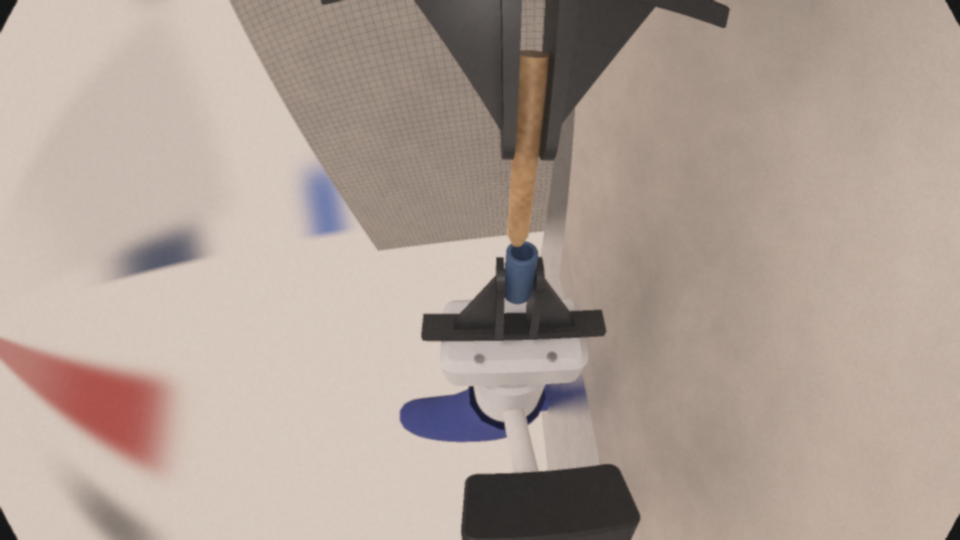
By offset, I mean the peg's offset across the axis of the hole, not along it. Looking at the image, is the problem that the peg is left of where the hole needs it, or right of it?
It's left of it.
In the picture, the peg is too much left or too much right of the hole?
Too much left
